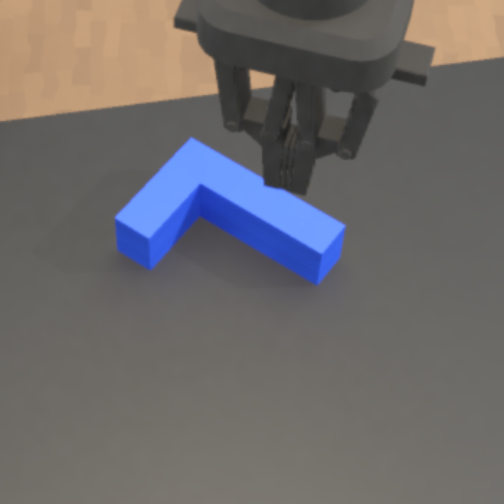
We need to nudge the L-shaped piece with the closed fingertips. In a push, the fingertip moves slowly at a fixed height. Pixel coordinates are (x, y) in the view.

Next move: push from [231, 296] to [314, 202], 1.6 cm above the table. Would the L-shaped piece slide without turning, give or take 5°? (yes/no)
no
